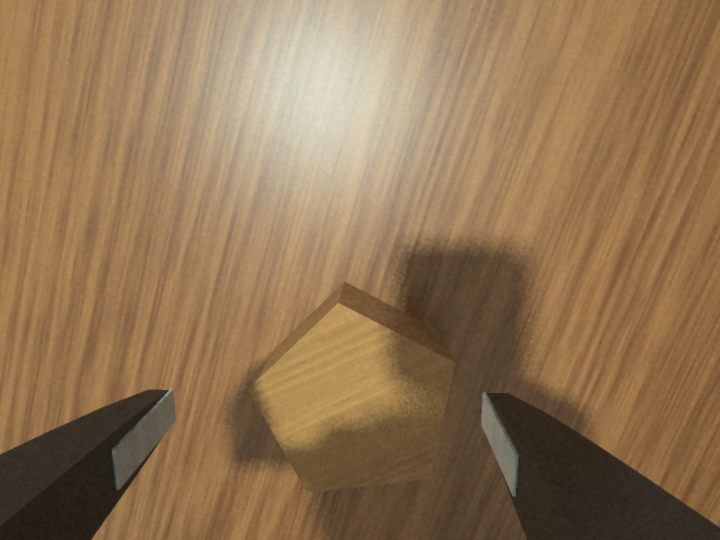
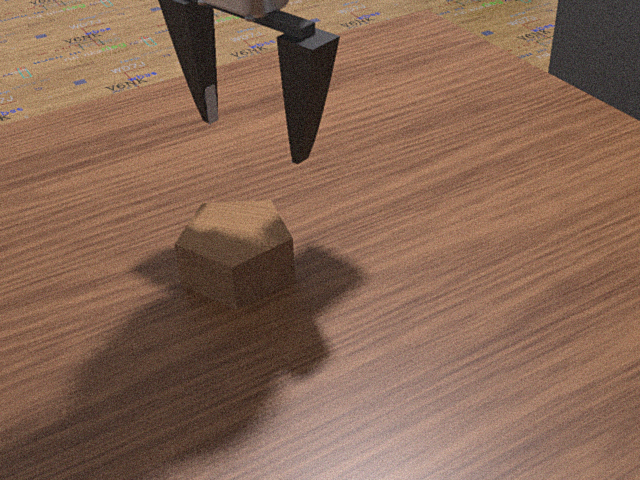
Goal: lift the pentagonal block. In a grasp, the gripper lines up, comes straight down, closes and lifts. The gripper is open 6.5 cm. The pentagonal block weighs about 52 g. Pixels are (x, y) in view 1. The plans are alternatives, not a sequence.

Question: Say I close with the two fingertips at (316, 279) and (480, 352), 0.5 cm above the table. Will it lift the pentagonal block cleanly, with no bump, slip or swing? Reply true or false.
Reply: true

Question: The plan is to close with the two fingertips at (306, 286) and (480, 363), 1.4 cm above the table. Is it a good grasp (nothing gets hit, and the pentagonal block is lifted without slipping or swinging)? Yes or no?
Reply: Yes

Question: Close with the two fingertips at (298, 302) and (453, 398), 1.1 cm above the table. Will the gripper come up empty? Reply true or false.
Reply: false

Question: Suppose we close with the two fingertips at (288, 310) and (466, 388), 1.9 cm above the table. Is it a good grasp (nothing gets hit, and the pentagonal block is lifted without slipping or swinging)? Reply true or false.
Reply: true

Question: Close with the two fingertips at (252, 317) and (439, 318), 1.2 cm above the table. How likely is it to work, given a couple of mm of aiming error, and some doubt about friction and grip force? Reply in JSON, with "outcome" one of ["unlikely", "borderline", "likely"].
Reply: {"outcome": "unlikely"}

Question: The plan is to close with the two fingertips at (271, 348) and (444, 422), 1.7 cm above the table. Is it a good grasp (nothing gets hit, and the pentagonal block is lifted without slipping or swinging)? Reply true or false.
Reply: true

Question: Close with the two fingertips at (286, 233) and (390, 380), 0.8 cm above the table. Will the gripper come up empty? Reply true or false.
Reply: true

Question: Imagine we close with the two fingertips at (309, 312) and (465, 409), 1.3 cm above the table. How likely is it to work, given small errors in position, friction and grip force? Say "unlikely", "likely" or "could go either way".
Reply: could go either way

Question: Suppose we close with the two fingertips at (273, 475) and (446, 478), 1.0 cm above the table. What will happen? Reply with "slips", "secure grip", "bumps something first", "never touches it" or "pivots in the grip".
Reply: never touches it

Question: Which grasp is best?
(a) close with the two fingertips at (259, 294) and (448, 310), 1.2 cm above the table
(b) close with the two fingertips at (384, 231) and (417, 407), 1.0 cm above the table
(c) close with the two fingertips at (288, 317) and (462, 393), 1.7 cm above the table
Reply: (c)
